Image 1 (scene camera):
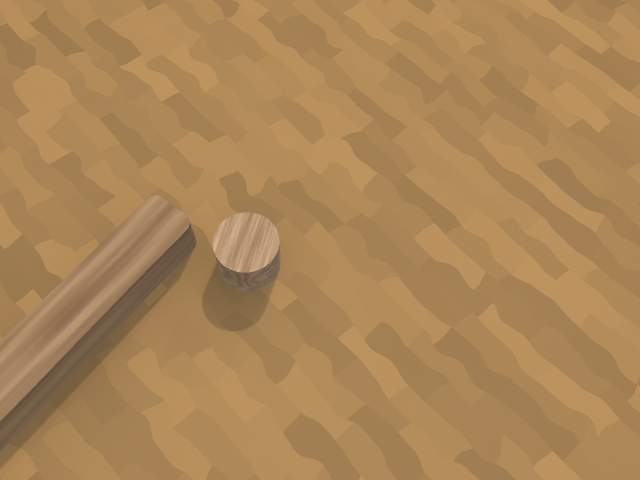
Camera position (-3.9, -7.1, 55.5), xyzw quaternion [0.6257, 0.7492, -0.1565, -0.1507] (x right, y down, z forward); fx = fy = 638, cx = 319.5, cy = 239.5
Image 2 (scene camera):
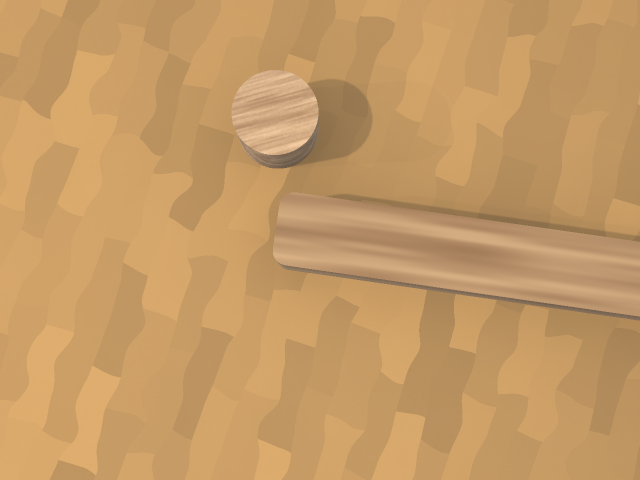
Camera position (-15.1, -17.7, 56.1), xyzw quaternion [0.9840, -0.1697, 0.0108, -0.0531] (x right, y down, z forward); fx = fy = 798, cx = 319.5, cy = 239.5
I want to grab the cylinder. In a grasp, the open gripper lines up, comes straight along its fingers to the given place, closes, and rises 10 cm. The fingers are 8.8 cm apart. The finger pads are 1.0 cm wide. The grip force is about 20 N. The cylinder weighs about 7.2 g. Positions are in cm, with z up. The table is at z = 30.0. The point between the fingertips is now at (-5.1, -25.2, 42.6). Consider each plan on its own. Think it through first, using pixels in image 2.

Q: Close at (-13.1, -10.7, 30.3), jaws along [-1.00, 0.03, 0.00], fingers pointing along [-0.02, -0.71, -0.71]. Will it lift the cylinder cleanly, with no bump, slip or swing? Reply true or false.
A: Open fingertips: (175, 143) and (428, 63)
Their height above the table: 0.3 cm
Way in: a finger hits the table at (163, 140).
Answer: false

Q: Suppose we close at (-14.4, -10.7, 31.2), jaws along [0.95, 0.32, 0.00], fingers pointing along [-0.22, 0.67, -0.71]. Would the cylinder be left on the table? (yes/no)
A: Open fingertips: (154, 193) and (373, 27)
Their height above the table: 1.2 cm
Way in: clear.
The fingers overlap it by 1.9 cm from their tips.
Width at the pads: 2.6 cm
Once gripped, the pads press on it head-on.
Weight: about 7.2 g
Center of mass: (276, 121)
The pads can hold that.
Answer: no
